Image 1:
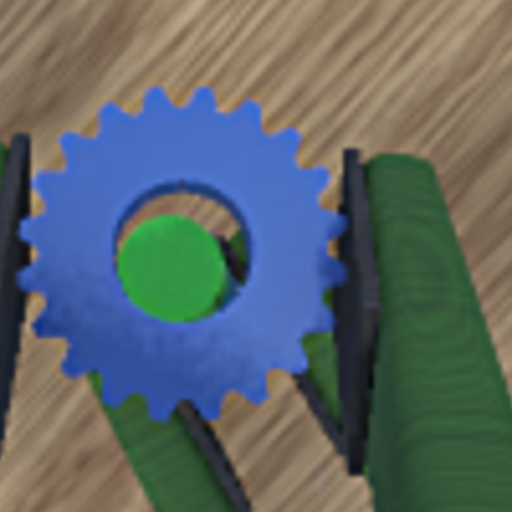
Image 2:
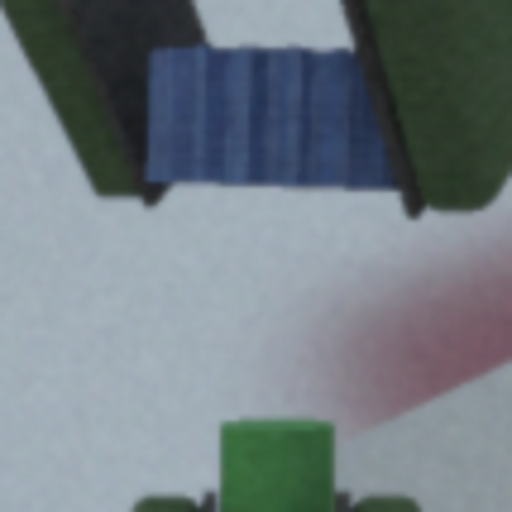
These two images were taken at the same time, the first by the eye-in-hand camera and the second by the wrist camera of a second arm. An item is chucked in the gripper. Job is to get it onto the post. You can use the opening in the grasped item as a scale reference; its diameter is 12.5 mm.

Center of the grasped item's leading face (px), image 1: (182, 258)
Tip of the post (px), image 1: (170, 268)
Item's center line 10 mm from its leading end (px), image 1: (182, 252)
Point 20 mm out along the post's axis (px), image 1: (160, 258)
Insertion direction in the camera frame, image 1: [0.04, 0.19, 0.98]
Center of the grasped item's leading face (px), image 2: (295, 187)
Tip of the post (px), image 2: (276, 424)
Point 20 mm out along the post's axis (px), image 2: (276, 225)
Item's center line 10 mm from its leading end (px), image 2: (299, 85)
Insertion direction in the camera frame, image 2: [0.00, 1.00, 0.07]
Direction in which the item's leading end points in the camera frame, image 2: [-0.04, 0.99, 0.10]
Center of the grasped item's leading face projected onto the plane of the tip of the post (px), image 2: (295, 426)
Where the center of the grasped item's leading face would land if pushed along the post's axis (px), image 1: (190, 270)

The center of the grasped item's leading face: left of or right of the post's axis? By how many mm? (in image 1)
Right, 2.3 mm

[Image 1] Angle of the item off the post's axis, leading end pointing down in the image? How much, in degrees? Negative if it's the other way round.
0
